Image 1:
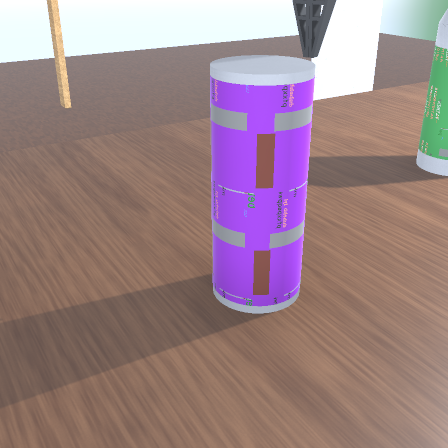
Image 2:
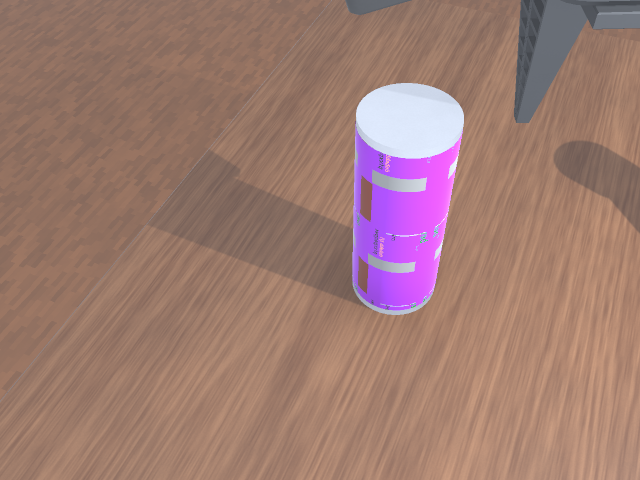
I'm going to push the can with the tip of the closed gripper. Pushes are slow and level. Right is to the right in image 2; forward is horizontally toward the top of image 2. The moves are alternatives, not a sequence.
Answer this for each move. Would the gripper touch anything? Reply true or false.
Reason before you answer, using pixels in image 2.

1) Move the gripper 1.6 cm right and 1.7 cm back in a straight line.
Path of the gripper's tip: (521, 118) to (562, 140)
Height above the table: 13.0 cm to 13.0 cm
Nothing is in the way.
Answer: false

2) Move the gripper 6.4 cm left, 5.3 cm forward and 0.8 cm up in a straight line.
Path of the gripper's tip: (521, 118) to (386, 47)
Height above the table: 13.0 cm to 13.8 cm
Nothing is in the way.
Answer: false

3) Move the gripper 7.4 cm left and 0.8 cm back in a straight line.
Path of the gripper's tip: (521, 118) to (373, 131)
Height above the table: 13.0 cm to 13.0 cm
After 2.7 cm, a finger hits the can at (463, 115).
Answer: true
